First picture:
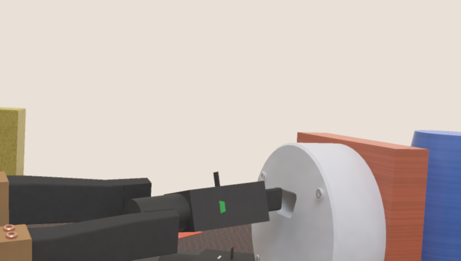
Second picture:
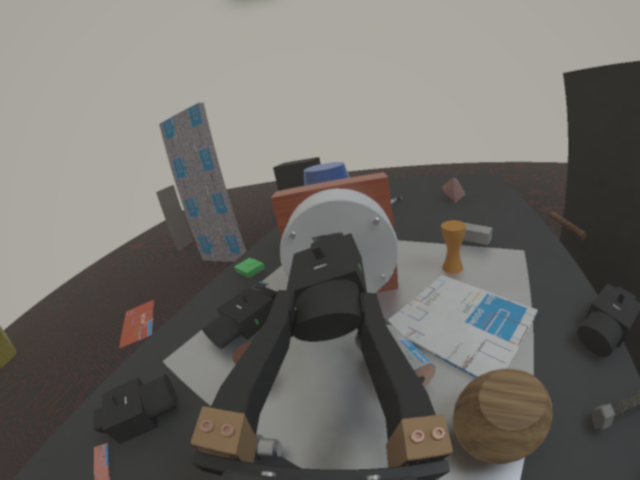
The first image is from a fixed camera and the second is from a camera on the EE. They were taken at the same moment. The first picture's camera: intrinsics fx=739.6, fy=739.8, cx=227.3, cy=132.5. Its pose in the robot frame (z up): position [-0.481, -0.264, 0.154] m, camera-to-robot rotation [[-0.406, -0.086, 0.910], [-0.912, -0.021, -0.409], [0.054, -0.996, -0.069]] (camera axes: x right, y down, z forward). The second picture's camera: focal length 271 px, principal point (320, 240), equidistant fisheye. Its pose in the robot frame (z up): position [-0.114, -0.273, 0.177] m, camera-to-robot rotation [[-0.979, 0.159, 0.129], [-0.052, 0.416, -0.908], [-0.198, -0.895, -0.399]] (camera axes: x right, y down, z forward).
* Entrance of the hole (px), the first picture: (284, 202)
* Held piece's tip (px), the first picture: (274, 199)
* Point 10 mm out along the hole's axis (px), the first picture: (269, 203)
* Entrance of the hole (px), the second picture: (328, 243)
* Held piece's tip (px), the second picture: (328, 244)
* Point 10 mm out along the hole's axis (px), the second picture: (328, 248)
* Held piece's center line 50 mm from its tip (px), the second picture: (327, 284)
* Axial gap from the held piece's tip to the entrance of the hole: 7.3 mm
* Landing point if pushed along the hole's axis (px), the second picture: (328, 240)
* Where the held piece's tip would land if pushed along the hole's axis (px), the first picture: (284, 199)
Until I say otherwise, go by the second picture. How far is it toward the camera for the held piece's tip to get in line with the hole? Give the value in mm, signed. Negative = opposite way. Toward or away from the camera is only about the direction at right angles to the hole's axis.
-2.3
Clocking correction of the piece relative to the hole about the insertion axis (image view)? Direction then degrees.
CW 12 deg
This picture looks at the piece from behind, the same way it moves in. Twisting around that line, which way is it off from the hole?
Counterclockwise.
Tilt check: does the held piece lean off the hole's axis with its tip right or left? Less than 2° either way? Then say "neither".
neither
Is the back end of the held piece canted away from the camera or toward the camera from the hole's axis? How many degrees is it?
Away, 6°
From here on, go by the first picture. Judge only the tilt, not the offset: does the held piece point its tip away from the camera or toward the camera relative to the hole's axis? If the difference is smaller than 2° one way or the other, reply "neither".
neither
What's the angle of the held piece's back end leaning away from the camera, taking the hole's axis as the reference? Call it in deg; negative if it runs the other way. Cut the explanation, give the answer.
1
